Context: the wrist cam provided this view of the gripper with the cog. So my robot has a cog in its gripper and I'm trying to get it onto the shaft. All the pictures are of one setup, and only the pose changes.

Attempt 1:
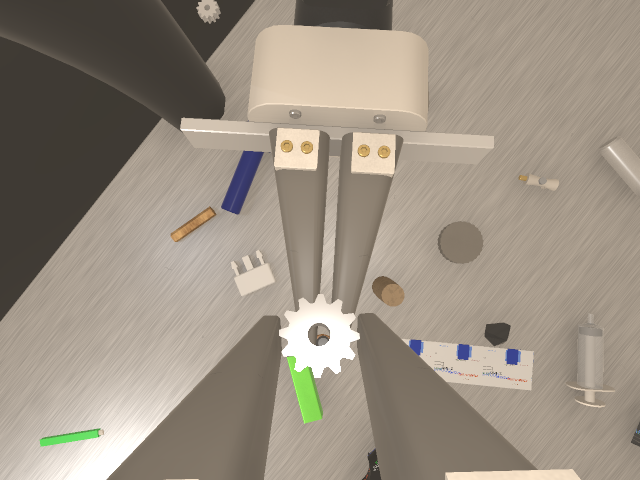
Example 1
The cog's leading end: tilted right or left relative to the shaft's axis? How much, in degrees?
0 degrees

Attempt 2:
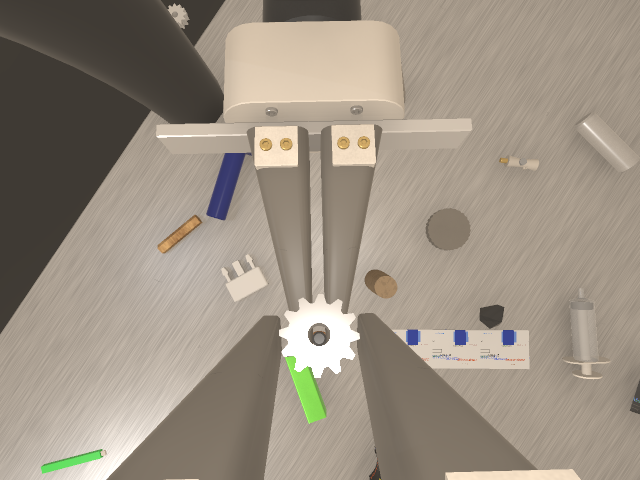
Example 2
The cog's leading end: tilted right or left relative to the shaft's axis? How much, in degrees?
0 degrees

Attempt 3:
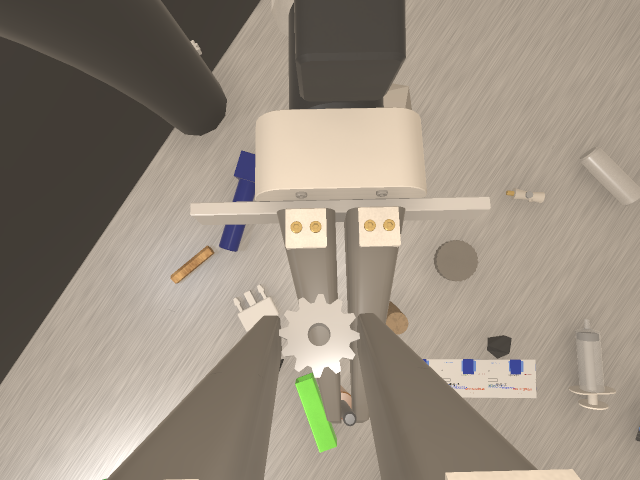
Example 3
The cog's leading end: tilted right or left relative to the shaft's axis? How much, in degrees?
0 degrees

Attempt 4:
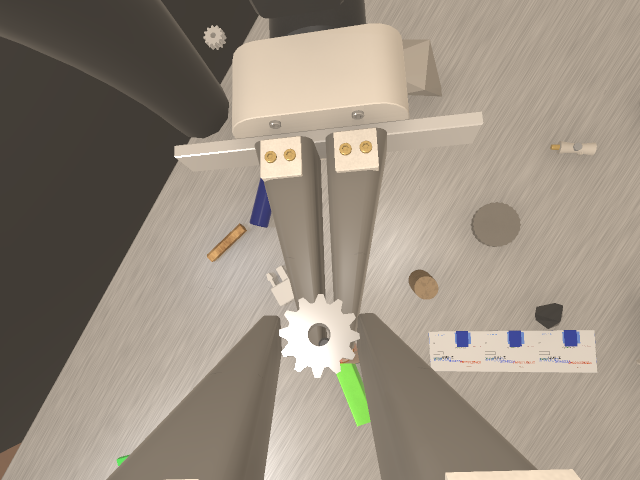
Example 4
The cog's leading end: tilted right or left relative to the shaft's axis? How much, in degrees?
Left, 9 degrees

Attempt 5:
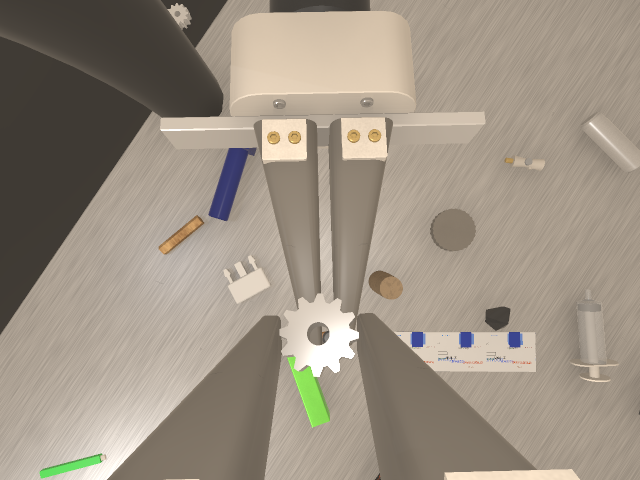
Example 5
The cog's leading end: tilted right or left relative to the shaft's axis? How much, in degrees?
Right, 4 degrees
